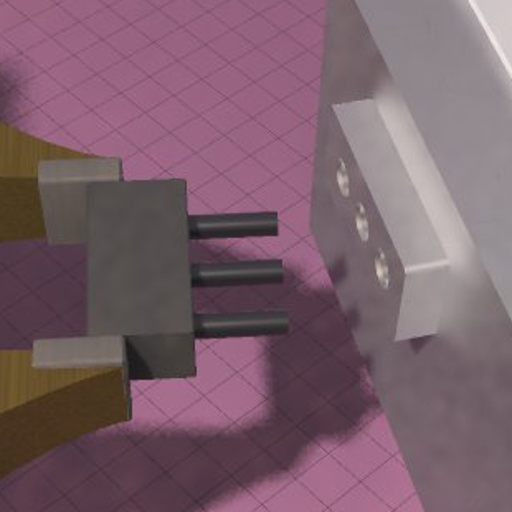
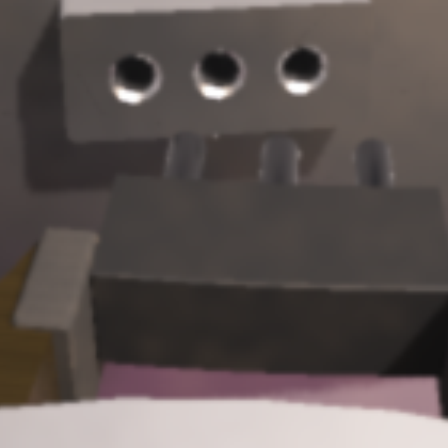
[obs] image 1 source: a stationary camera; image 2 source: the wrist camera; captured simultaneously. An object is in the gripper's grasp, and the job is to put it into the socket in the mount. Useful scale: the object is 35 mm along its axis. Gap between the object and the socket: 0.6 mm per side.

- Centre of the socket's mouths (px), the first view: [361, 221]
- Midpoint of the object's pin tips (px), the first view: [282, 271]
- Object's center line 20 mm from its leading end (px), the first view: [173, 276]
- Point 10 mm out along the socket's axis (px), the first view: [310, 231]
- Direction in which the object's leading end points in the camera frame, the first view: [1.00, -0.05, 0.06]
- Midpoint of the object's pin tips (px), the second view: [280, 150]
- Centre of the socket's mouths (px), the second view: [219, 73]
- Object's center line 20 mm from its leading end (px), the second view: [275, 243]
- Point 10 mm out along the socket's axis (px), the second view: [229, 107]
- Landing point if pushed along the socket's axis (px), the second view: [259, 89]
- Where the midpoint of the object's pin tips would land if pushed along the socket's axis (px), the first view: [369, 254]
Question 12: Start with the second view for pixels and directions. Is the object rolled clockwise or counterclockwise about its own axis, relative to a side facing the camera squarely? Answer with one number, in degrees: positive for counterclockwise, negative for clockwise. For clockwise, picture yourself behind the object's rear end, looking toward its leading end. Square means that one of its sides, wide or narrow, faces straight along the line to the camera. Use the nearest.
1
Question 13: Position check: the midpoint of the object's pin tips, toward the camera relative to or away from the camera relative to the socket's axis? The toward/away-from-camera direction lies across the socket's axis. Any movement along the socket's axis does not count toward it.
Away
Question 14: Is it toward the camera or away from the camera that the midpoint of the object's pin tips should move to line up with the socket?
Toward
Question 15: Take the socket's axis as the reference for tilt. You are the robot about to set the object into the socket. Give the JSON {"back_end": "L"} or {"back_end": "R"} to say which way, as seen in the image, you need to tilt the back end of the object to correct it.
{"back_end": "R"}
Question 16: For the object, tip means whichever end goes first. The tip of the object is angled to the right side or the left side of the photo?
It is angled to the right side.
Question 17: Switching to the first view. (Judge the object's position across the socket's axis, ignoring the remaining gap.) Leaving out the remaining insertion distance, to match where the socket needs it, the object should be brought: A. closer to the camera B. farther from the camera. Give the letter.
B
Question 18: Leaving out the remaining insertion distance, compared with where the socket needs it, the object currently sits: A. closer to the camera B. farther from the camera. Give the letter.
A
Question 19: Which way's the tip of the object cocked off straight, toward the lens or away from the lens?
Toward
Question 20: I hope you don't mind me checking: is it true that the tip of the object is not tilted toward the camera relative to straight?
No
